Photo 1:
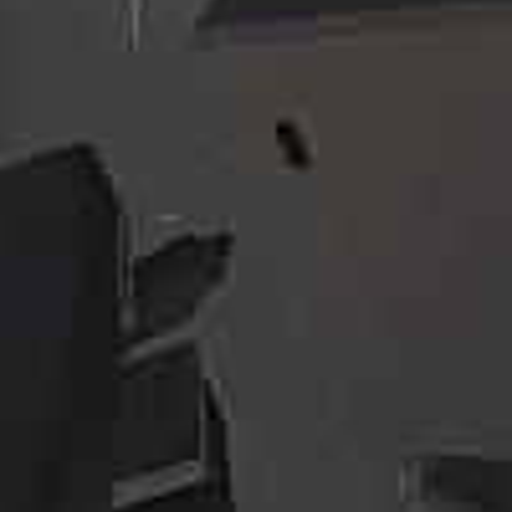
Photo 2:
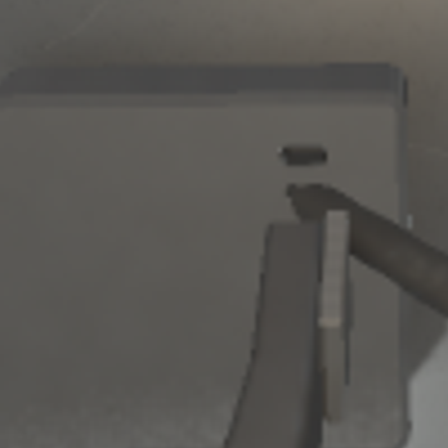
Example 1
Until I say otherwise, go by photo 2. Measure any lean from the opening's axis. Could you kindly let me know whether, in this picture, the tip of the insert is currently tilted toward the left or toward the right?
The tip is tilted toward the left.
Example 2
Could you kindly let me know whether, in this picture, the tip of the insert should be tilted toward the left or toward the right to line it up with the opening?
The tip should be tilted toward the right.
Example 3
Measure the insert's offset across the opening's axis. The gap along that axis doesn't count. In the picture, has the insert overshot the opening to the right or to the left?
It has overshot to the right.
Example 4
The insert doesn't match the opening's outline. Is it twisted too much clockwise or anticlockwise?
clockwise
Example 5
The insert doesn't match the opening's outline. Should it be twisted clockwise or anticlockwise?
anticlockwise
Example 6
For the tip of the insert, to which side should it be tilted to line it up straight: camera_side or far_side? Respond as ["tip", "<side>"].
["tip", "camera_side"]
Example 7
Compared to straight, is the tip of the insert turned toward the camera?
No
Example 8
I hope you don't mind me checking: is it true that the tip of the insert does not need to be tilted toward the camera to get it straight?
No
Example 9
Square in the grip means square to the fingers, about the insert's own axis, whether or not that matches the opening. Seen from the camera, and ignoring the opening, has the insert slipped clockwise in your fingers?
Yes
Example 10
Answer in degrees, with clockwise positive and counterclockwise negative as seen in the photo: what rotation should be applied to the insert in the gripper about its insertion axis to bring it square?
-27.5°
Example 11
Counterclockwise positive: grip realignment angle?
+27.5°
